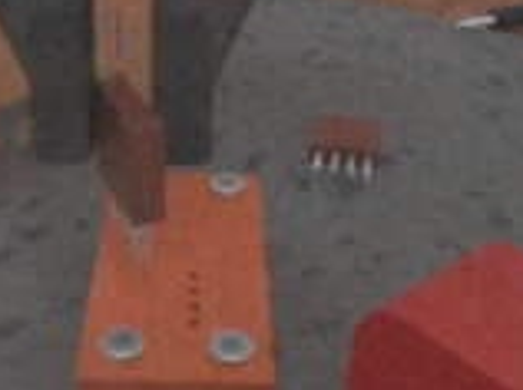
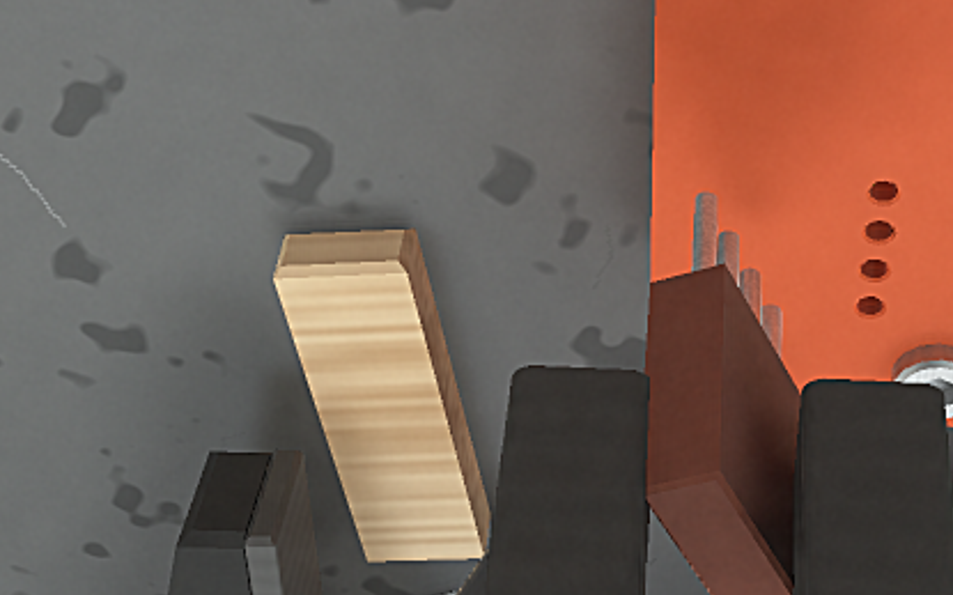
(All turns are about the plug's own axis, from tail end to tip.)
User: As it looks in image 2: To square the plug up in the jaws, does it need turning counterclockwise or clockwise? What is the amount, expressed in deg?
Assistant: Clockwise, 24°
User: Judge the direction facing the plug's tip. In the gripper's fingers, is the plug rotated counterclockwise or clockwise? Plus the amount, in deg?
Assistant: Clockwise, 24°
